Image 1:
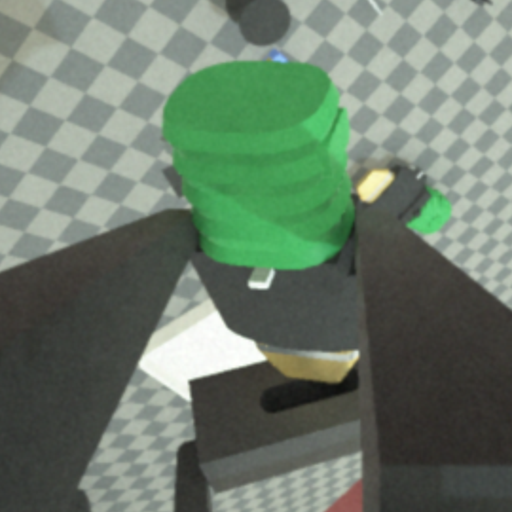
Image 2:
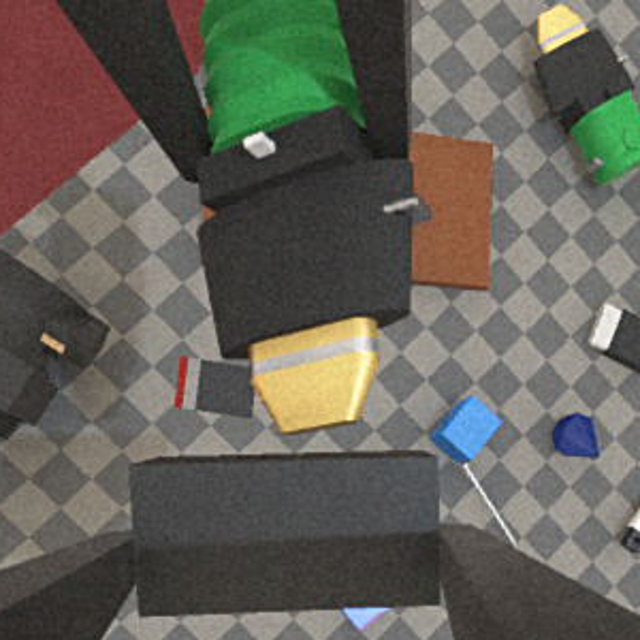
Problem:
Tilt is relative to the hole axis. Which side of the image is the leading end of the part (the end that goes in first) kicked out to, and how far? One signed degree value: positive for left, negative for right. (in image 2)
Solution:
-3°

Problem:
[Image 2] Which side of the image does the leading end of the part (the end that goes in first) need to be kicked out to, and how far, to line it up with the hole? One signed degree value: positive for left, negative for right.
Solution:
3°

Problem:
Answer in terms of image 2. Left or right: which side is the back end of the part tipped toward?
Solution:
Left

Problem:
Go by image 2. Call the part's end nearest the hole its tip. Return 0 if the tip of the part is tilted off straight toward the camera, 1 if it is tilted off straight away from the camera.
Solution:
0

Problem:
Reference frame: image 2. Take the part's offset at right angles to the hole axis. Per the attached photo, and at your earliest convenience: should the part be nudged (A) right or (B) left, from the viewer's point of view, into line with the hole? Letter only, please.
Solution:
B

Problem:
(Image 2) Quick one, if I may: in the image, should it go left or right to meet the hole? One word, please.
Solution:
left

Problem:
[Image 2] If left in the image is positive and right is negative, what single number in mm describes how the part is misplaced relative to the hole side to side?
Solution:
-1.4 mm

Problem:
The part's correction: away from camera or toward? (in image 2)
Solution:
Toward the camera.

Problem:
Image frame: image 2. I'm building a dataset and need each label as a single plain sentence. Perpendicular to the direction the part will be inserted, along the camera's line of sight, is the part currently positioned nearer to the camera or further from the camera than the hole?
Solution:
It is positioned further from the camera.
